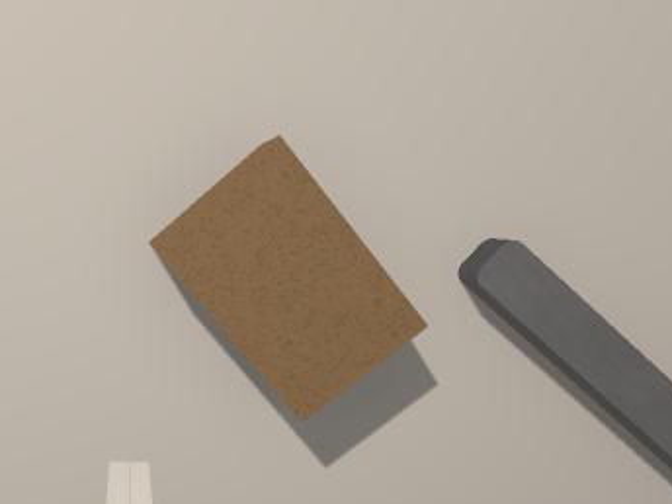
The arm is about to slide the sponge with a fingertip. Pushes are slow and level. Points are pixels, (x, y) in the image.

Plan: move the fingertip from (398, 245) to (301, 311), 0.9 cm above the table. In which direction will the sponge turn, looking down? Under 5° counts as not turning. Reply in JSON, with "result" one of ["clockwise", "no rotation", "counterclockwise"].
{"result": "clockwise"}
